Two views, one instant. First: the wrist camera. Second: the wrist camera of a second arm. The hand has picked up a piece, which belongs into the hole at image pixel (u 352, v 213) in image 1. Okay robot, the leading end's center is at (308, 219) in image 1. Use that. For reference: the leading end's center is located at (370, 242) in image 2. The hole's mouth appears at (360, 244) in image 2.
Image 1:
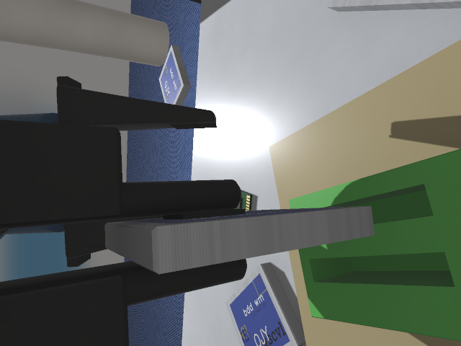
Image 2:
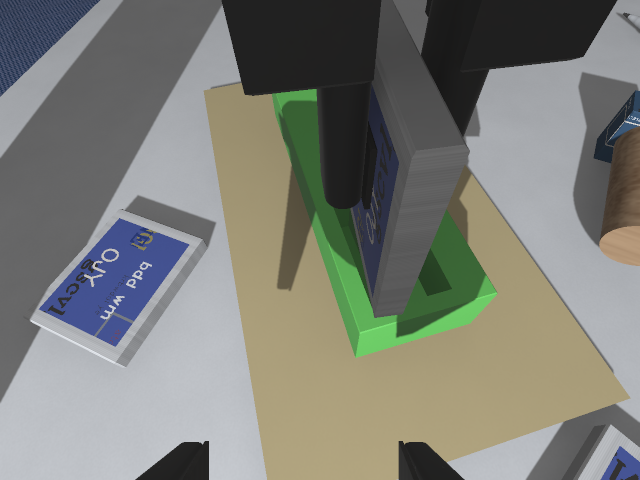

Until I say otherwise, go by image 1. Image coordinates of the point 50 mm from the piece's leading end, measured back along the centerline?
(155, 237)
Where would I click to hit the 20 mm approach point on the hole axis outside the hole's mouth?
(308, 219)
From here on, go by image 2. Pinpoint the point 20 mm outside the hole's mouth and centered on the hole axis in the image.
(364, 207)
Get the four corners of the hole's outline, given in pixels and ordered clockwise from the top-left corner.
(328, 196), (350, 190), (399, 304), (373, 311)
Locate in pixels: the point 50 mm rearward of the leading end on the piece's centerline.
(390, 92)
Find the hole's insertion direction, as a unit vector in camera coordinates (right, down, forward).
[0.04, 0.54, 0.84]
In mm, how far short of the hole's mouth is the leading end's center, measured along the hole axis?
12.5 mm
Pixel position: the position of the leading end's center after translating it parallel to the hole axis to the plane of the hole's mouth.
(367, 263)
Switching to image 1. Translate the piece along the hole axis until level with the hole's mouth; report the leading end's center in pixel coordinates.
(334, 216)
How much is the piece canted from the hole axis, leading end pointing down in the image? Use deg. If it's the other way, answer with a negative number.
1
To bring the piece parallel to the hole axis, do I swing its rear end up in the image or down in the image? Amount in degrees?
Down, 1 degree
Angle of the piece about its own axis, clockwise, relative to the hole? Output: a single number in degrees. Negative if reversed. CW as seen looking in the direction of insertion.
8
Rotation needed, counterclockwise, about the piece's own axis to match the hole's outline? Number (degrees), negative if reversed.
8
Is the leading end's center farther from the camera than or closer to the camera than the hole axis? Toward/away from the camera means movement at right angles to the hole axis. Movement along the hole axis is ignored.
Farther
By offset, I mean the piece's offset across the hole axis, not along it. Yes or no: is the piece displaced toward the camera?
No
